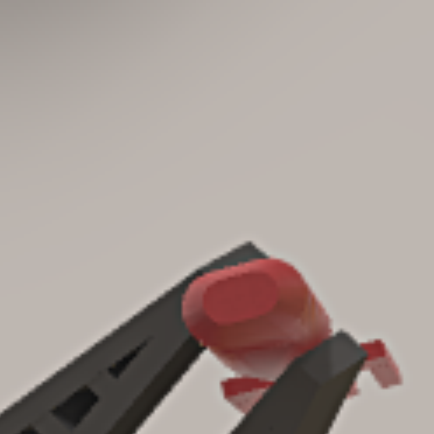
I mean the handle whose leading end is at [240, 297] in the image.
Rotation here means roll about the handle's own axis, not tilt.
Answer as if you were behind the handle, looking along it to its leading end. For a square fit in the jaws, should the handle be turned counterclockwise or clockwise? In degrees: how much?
Clockwise, 31°

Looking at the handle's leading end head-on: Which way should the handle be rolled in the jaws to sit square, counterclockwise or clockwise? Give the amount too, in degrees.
Counterclockwise, 31°

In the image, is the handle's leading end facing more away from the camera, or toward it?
Toward

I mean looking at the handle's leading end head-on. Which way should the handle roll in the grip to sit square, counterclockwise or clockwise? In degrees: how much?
Counterclockwise, 31°

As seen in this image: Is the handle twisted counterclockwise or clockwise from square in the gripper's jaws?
Clockwise
